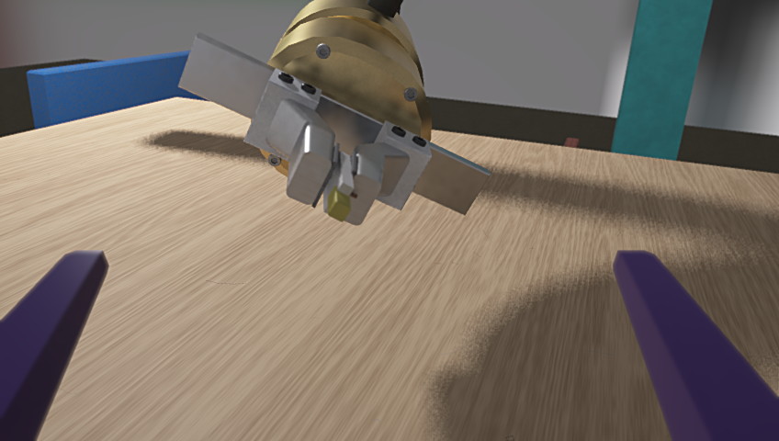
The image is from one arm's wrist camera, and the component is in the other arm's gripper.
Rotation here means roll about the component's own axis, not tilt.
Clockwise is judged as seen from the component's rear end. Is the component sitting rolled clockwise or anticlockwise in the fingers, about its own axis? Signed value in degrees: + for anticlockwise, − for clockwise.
6
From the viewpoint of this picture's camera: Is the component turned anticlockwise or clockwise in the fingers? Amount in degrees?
Clockwise, 6 deg
